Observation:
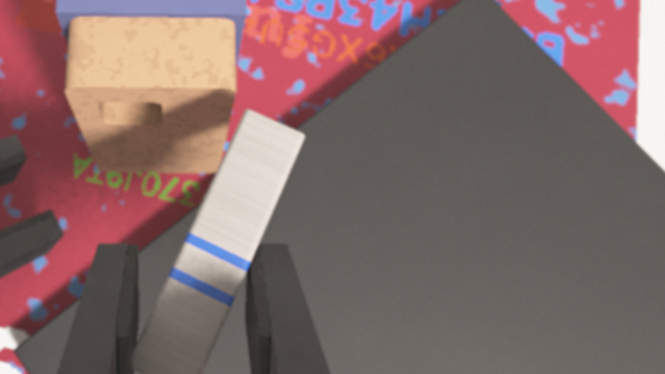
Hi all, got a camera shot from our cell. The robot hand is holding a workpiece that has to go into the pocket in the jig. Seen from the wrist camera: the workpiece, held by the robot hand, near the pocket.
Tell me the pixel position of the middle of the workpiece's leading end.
(271, 131)
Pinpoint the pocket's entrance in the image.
(131, 113)
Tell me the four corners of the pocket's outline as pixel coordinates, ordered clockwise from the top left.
(96, 101), (161, 102), (163, 124), (103, 124)
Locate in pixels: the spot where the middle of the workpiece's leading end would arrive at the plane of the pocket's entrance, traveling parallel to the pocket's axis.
(269, 82)
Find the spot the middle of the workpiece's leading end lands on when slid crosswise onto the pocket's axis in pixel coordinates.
(130, 157)
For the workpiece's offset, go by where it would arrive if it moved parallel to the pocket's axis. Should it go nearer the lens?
No
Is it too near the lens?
Yes
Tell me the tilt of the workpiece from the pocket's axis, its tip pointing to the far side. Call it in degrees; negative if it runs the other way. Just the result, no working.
-2
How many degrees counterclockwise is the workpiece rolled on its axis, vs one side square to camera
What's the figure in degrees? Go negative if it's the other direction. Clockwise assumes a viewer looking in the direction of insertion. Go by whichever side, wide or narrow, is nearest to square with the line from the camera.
0
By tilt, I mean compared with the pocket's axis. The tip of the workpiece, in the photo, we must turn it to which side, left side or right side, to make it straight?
left
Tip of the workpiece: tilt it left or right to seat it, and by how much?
Left by 25°
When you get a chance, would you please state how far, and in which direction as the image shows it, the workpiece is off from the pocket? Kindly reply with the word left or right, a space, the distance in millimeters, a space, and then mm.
right 27 mm
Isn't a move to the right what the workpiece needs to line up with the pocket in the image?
No
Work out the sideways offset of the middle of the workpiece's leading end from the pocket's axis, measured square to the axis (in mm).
33
